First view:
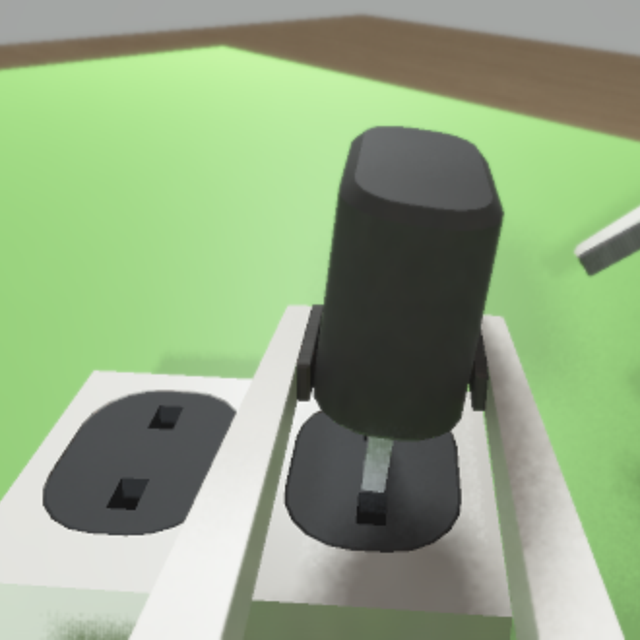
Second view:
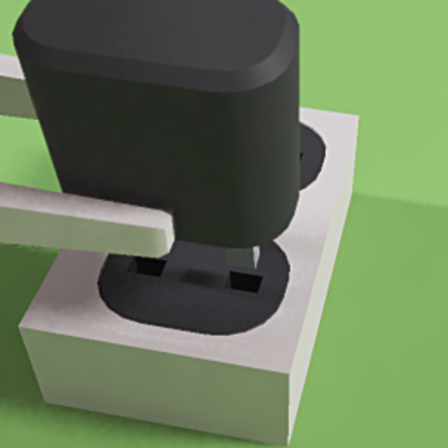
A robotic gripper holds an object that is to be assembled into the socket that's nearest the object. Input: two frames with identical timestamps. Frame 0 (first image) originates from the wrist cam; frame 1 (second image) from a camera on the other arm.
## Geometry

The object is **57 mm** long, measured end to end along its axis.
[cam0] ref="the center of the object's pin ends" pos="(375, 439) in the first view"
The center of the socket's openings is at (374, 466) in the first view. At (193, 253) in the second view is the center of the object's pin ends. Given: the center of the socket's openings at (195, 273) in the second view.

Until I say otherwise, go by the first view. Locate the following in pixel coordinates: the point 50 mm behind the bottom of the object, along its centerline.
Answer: (415, 200)
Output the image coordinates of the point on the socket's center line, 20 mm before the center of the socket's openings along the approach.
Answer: (378, 378)
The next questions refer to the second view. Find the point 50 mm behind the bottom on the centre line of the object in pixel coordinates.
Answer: (161, 55)
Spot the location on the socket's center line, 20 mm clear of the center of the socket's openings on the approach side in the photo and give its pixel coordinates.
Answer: (188, 203)
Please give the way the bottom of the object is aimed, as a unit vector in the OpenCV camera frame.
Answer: [-0.01, 0.55, 0.83]
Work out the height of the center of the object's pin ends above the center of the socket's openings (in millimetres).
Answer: 6.3 mm
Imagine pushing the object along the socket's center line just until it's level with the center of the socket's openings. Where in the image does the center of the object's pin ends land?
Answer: (195, 274)
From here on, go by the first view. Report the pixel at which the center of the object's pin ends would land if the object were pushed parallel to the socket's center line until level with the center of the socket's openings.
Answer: (374, 466)
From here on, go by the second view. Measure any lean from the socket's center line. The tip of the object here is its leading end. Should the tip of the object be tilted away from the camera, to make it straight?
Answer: No
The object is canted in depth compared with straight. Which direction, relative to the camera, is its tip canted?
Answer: Away from the camera
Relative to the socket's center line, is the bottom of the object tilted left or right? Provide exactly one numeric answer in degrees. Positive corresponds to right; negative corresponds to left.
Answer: 2
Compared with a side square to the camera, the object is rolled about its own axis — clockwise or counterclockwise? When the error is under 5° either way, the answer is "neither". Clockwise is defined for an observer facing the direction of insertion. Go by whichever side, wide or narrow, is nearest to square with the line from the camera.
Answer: clockwise
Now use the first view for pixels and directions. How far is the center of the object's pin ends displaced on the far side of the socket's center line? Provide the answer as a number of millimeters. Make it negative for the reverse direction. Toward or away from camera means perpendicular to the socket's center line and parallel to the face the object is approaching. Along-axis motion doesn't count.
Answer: 0.0
